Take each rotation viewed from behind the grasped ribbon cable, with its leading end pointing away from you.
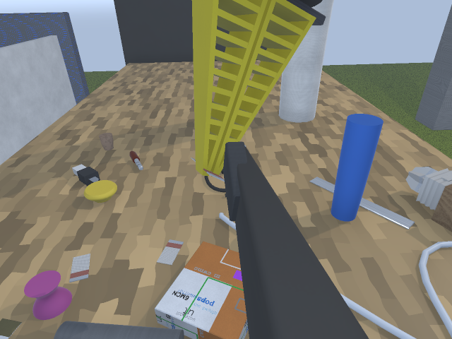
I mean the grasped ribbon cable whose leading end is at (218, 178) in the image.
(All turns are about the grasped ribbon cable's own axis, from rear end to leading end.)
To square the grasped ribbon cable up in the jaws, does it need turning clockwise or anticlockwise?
clockwise

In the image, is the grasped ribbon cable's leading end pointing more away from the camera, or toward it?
toward
